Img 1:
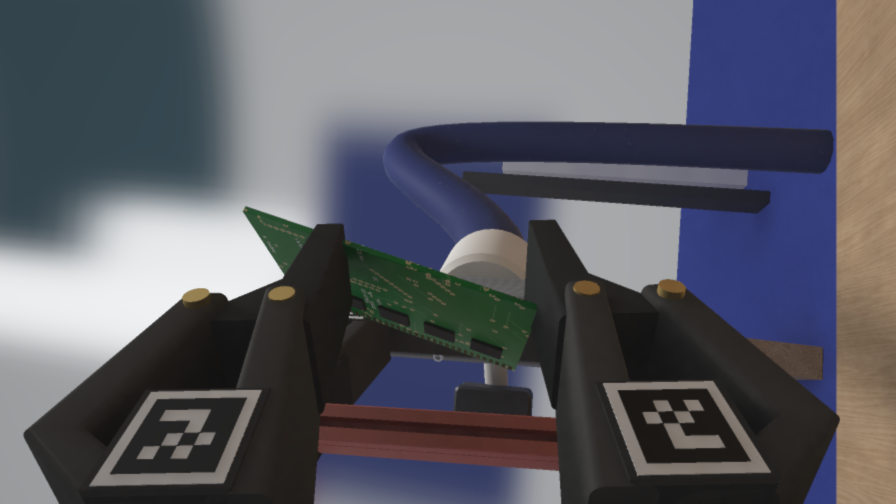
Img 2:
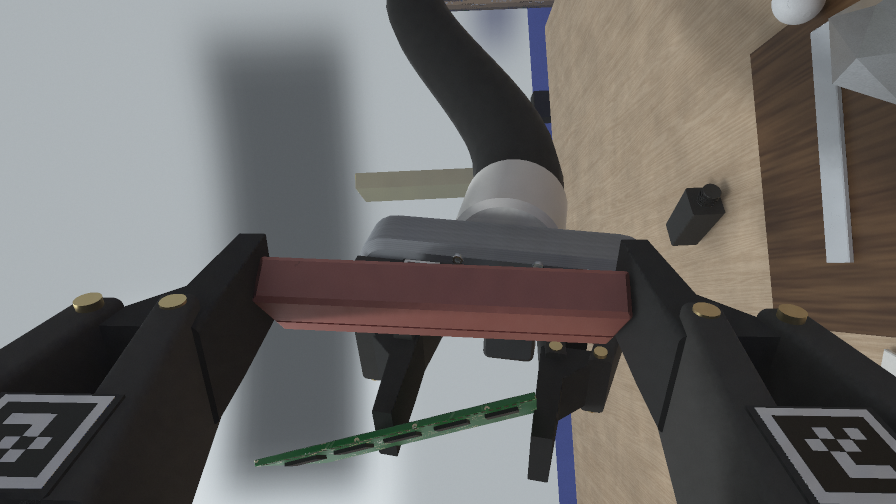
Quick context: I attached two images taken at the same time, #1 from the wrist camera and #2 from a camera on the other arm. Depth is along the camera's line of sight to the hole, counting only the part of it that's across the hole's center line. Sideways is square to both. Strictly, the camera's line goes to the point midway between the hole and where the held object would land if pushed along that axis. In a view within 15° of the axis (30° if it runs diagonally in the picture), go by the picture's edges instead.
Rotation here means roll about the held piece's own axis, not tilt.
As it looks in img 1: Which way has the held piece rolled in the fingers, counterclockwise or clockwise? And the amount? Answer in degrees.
Clockwise, 21 deg

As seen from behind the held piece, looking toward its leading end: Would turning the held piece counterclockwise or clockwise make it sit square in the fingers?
Counterclockwise

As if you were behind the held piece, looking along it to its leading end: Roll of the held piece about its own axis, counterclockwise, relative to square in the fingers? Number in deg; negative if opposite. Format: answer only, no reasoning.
-21
